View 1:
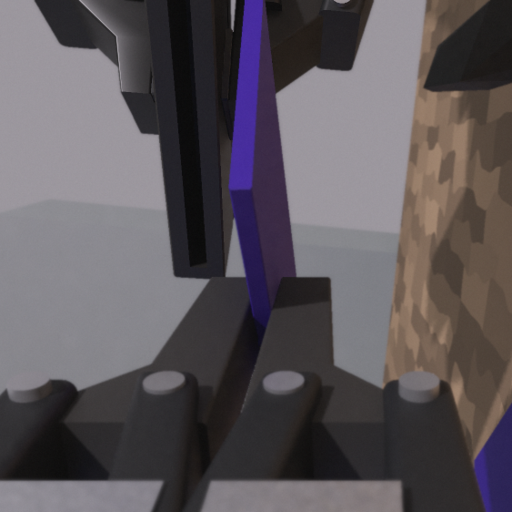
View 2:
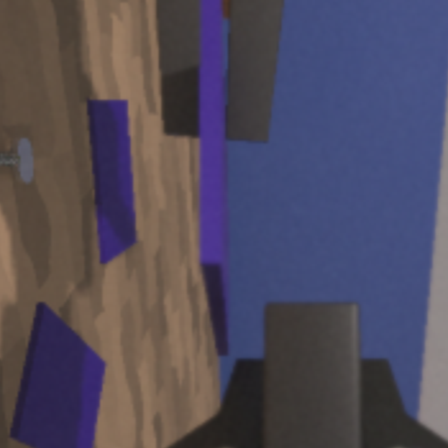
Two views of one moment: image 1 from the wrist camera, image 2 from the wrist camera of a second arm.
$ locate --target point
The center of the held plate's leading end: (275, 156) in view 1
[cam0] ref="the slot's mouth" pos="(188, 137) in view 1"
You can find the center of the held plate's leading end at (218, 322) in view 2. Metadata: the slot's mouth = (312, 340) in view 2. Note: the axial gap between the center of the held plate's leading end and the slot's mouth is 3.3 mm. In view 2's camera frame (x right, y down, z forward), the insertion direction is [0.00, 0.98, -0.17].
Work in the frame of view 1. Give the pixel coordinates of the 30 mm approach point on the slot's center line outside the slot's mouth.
(164, 244)

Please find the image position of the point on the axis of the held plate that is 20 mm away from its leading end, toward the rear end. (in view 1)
(272, 232)

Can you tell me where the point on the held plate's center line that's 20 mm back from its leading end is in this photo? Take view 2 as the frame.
(218, 216)

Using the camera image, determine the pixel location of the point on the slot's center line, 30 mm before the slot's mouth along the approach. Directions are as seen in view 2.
(312, 177)

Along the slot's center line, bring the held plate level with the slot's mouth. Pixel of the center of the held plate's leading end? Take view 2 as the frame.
(218, 341)

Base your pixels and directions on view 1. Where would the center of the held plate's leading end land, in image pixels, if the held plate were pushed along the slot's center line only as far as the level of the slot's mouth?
(276, 145)

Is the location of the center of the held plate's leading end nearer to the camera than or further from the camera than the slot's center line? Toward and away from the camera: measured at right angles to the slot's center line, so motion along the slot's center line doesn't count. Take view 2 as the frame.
further

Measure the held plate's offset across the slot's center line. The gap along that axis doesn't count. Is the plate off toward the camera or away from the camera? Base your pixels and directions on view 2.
away from the camera

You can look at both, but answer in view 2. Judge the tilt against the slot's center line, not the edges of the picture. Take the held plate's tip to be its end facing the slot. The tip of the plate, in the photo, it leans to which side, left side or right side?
right

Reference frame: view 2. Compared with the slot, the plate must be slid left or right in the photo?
Right

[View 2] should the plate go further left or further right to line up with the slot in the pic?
further right

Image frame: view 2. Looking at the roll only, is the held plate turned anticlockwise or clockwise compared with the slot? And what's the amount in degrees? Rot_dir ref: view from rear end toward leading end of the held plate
6° anticlockwise

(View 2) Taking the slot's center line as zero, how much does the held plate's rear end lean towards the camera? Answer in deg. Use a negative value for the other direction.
-4
